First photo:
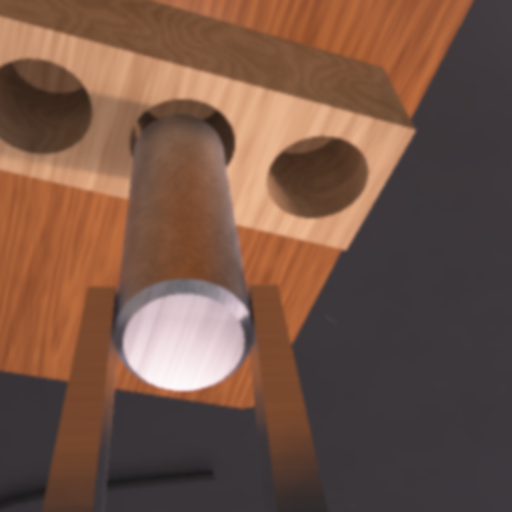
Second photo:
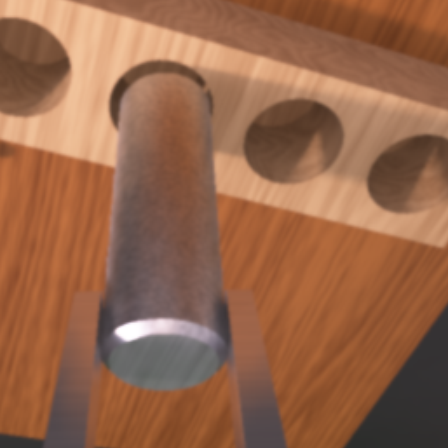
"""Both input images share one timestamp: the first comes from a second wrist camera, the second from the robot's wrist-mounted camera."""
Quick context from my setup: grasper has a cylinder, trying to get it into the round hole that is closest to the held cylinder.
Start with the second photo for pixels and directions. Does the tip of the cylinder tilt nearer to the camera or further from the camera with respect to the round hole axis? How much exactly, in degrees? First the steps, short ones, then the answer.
If it were straight, the cylinder would be seen about 29° from end-on
It's seen about 38° from end-on
Its back end leans 38 - 29 = 9° further from the camera, so its tip points nearer to the camera
Answer: Nearer, 9 deg

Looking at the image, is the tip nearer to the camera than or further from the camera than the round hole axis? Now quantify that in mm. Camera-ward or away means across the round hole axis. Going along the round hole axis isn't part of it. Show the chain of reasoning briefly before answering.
The second photo: tip at (165, 106), round hole at (161, 108)
The first photo: tip at (178, 153), round hole at (182, 145)
Let g be the gap along the axis, d the offset away from the second photo's camera, and s the offset to the right in the second photo
s ≈ 1.3 mm
In the second photo it looks -0.6 mm out along the axis: 0.48 g + 0.88 d - 0.01 s = -0.6
In the first photo it looks 2.6 mm out along the axis: 0.55 g - 0.84 d = 2.6
Solving: g = 2.0 mm, d = -1.8 mm
Answer: Nearer, 1.8 mm

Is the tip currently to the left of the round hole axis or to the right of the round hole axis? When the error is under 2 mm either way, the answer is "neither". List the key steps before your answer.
Tip at (165, 106), round hole at (161, 108)
Gap along the axis ≈ 2.1 mm
Pushed straight in, it lands at (165, 102)
Its miss has a component of 4.1 px to the right
Scale that way ≈ 3.22 px/mm
Offset = 4.1 / 3.22 = 1.3 mm
Answer: neither

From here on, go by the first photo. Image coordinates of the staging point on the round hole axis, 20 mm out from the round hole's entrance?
(183, 183)

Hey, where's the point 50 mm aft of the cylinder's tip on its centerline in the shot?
(181, 239)

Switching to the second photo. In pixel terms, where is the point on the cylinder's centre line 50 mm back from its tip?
(164, 228)

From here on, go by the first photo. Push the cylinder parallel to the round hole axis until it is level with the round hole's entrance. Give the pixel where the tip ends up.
(178, 150)

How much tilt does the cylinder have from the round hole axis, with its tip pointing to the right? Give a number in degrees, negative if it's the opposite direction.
-1

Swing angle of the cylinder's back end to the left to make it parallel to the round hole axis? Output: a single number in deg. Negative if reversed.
1
